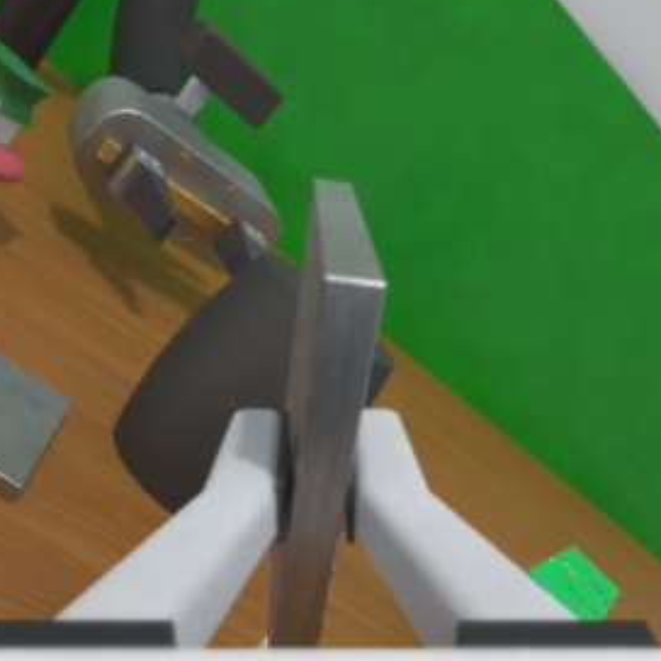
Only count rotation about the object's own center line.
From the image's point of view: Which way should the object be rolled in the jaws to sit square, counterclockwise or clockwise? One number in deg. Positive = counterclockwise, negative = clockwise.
8
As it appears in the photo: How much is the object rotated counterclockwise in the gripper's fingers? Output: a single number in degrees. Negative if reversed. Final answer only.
-8
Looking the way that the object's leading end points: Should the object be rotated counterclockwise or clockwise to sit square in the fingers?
Counterclockwise
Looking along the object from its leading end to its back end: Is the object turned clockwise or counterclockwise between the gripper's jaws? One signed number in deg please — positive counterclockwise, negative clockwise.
8
